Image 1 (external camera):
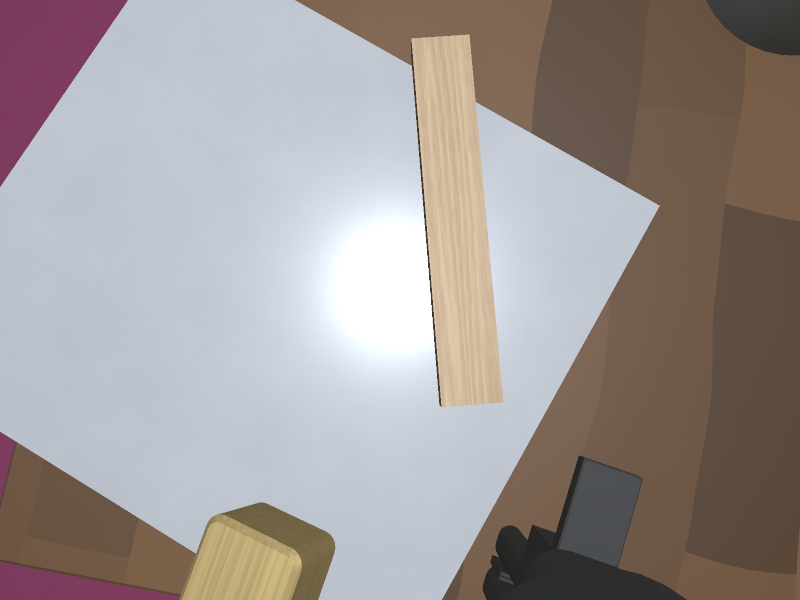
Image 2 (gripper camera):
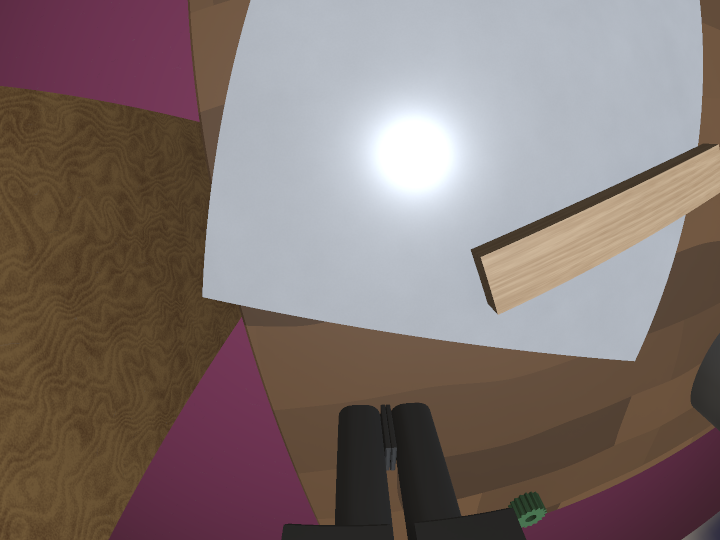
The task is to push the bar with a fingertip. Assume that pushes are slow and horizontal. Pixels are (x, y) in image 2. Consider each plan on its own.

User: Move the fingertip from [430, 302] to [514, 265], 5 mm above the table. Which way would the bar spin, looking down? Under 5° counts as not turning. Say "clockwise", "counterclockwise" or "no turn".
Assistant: no turn

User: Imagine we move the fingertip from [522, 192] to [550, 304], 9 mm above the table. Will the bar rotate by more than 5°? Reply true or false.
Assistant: true

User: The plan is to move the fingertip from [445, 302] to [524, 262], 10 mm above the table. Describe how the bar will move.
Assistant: It slides along with almost no turn.

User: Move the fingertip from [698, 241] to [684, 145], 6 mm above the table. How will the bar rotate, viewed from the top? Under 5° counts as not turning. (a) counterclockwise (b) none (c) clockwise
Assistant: a

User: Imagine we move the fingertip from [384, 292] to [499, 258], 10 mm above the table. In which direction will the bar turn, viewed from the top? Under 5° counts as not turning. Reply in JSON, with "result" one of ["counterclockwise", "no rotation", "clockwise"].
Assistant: {"result": "no rotation"}
